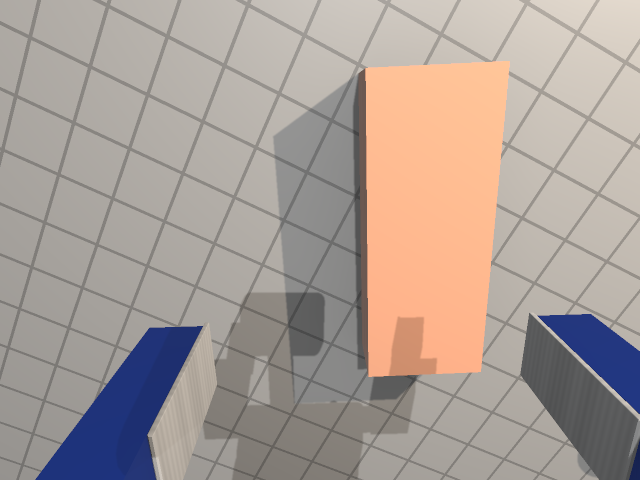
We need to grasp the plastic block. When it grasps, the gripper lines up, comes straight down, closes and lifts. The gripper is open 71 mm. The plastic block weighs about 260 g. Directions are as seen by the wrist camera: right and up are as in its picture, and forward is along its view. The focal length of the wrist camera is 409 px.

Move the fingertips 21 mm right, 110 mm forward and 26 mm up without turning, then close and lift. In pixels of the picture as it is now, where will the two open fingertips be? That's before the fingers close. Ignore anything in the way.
(312, 240) and (455, 235)

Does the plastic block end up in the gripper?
No.
